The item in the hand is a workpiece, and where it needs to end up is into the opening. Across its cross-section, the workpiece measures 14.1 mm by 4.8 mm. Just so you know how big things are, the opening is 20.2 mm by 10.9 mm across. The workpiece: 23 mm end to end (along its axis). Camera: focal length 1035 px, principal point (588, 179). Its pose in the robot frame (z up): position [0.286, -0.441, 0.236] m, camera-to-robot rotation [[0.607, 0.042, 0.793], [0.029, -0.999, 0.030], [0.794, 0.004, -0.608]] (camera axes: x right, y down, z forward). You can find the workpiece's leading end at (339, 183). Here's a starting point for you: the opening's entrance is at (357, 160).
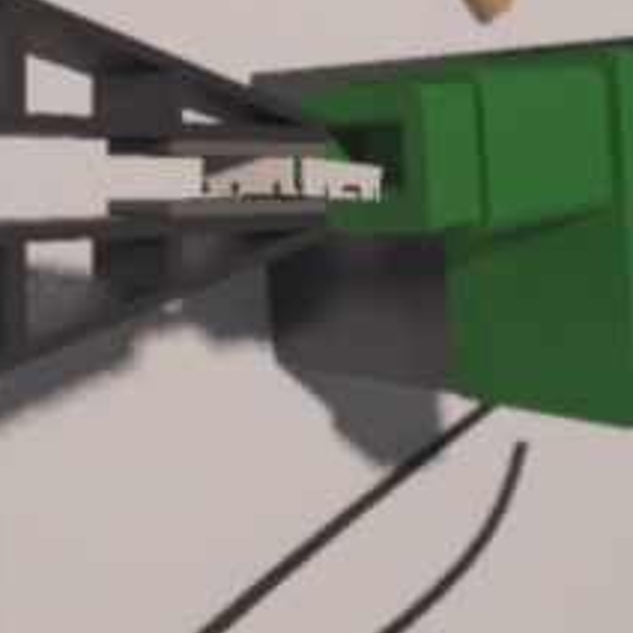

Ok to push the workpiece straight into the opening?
No. Swing the workpiece's tail end 7 degrees down in the image and 20 degrees away from the camera, pivoting on its tip. Shift the workpiece 3 mm up in the image and 6 mm away from the camera. Then push it straight in.
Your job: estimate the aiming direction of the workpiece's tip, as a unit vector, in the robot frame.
[0.94, -0.01, -0.34]
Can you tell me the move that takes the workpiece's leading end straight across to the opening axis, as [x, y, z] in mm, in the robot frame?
[-0.4, 2.8, -6.7]
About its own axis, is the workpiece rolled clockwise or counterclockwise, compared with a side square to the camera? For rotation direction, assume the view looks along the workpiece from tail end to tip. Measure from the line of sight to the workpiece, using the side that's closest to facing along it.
Counterclockwise
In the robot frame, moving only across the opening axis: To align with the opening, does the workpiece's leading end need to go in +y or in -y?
+y
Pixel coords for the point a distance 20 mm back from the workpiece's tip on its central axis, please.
(259, 176)
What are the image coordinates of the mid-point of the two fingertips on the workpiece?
(293, 178)
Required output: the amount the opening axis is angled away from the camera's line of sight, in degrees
50 degrees
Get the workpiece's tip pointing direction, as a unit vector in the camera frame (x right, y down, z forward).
[0.30, 0.05, 0.95]
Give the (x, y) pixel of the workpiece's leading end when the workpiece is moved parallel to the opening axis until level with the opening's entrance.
(386, 177)
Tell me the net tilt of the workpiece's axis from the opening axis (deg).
22 degrees
